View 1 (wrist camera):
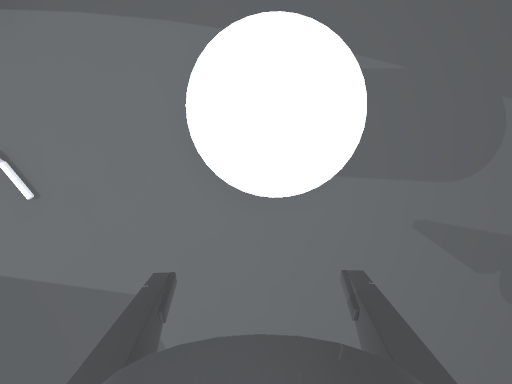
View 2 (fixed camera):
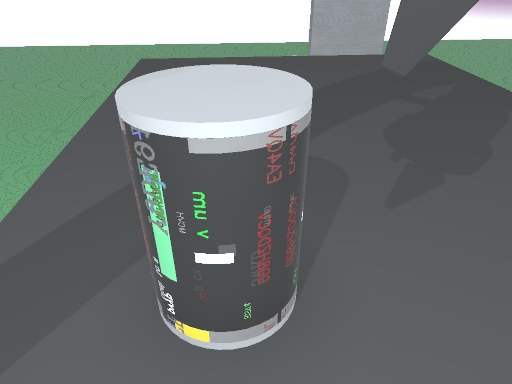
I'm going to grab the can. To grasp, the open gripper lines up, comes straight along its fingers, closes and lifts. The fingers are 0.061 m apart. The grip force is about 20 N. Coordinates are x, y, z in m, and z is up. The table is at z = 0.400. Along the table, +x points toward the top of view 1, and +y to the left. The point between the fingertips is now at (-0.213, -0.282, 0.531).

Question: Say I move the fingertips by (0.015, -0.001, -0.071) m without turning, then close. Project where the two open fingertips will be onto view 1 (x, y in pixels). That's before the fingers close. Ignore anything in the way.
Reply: (206, 202) and (312, 201)

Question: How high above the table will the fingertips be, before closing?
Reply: 0.061 m

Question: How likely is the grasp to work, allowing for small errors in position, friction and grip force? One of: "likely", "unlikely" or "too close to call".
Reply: unlikely
